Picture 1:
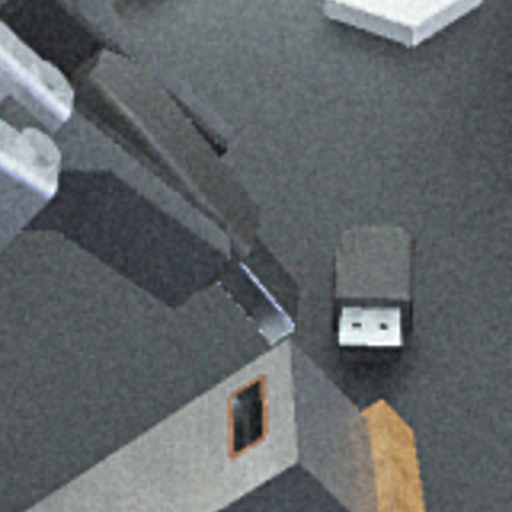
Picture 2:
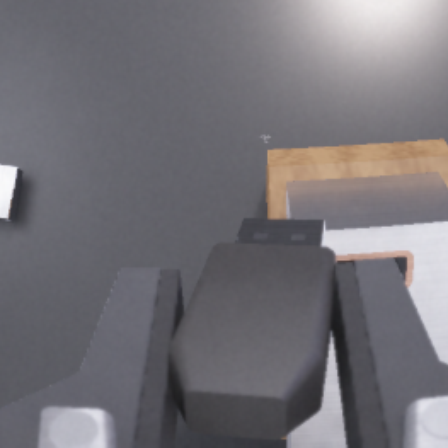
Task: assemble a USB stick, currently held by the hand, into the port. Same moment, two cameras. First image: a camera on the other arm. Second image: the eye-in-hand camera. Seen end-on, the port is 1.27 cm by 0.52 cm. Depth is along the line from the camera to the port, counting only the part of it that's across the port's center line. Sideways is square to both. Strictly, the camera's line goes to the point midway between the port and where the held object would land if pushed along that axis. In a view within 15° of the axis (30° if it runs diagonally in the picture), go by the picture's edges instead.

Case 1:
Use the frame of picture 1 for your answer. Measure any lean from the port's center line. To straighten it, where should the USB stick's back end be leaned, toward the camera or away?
It should be leaned toward the camera.

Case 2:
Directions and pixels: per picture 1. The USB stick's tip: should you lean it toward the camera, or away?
away

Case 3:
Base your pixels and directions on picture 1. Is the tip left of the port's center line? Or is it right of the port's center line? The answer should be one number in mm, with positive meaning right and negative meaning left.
13.8

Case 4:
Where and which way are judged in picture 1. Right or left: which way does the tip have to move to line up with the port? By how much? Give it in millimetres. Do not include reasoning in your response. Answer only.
left, 13.8 mm

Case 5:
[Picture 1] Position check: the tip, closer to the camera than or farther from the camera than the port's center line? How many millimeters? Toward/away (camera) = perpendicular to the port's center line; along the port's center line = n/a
farther, 7.8 mm

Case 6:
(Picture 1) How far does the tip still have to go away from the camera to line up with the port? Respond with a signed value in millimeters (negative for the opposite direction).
-7.8
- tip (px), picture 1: (286, 316)
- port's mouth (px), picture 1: (247, 416)
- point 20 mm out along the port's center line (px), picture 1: (147, 321)
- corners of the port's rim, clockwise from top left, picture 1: (232, 397), (260, 378), (263, 436), (233, 455)
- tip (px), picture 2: (284, 231)
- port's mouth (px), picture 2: (366, 273)
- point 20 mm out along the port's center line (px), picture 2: (387, 348)
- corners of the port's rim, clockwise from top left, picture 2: (325, 261), (407, 255), (405, 284), (325, 289)
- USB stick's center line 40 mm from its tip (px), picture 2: (236, 411)
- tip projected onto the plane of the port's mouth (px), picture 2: (283, 224)
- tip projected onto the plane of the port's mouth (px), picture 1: (296, 327)
